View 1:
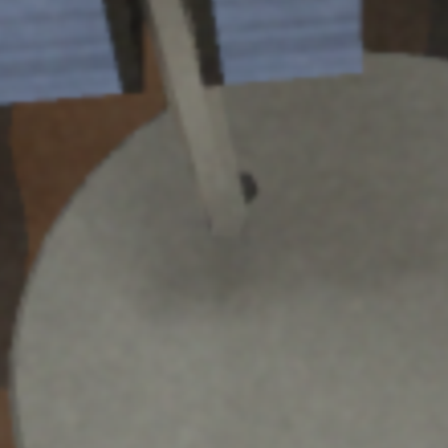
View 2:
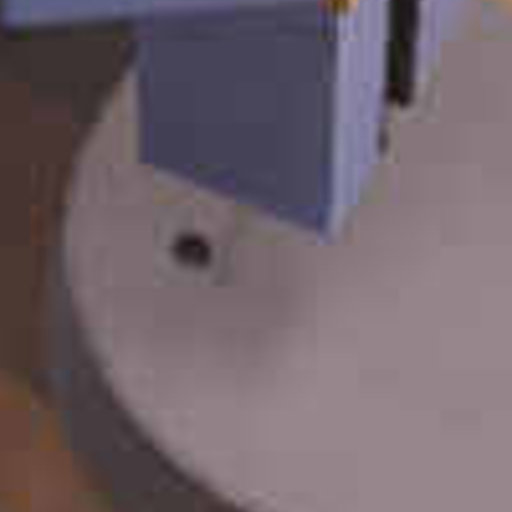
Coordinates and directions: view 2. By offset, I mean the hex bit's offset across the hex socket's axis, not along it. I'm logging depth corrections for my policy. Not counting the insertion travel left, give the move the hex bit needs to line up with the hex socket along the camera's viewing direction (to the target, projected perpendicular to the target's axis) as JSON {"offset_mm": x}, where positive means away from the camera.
{"offset_mm": 1.7}

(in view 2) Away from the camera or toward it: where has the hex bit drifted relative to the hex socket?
Toward it

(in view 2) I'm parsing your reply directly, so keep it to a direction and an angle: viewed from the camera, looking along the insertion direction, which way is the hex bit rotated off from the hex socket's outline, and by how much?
counterclockwise 11.4°

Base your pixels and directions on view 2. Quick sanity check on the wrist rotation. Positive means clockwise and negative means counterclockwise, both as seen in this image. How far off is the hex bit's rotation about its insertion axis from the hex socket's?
-11.4°

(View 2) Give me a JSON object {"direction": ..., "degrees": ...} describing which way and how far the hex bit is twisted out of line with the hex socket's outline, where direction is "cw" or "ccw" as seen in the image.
{"direction": "ccw", "degrees": 11.4}

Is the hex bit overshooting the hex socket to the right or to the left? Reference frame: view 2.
right

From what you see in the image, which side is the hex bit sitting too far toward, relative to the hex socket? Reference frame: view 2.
The right

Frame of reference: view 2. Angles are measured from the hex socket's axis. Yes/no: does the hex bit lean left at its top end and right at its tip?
no
